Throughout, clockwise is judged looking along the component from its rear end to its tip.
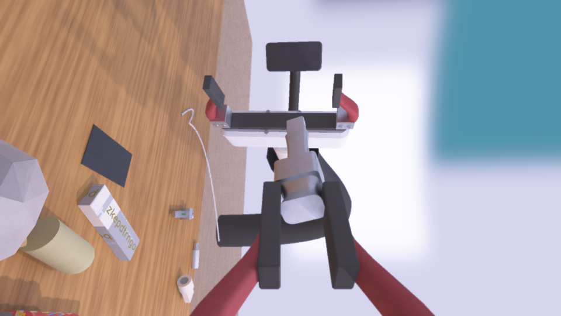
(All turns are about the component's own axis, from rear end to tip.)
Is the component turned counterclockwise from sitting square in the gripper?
yes

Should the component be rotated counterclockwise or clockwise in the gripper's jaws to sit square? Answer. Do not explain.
clockwise
